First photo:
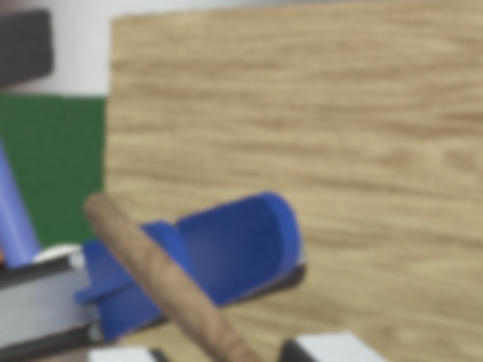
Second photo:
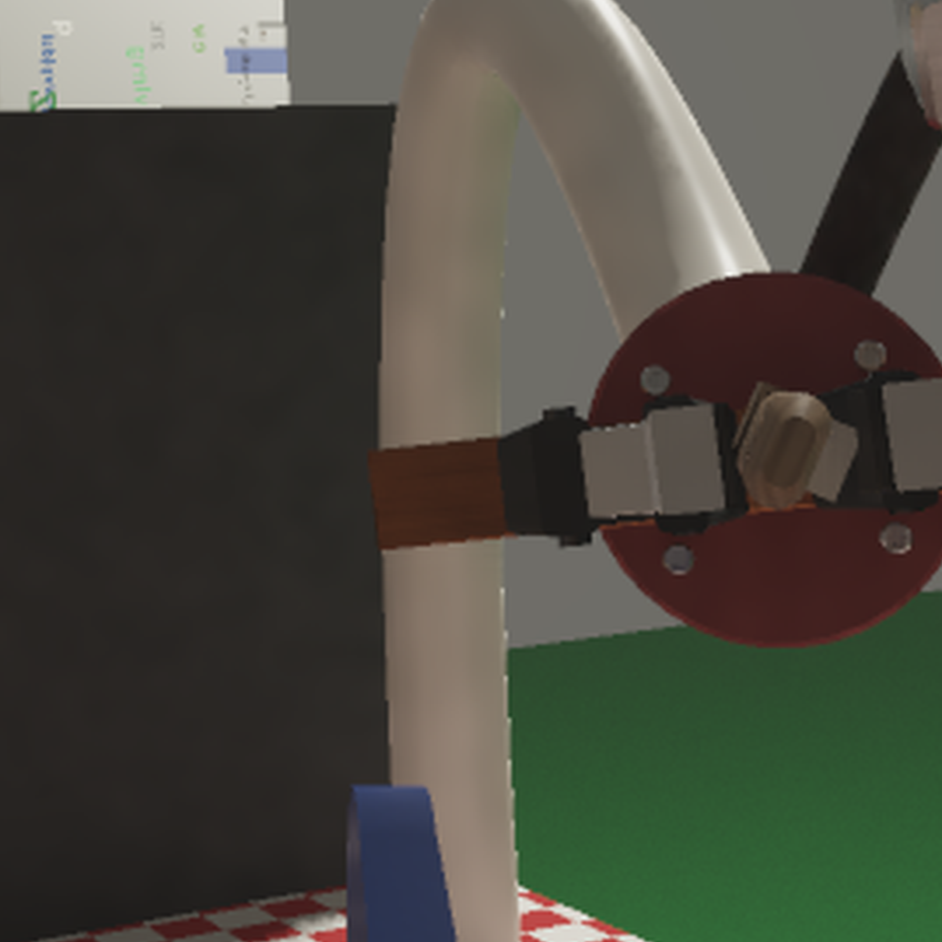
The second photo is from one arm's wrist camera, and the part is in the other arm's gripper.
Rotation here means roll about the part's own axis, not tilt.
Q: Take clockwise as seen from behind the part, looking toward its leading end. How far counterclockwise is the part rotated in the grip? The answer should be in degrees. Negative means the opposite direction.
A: 29.8
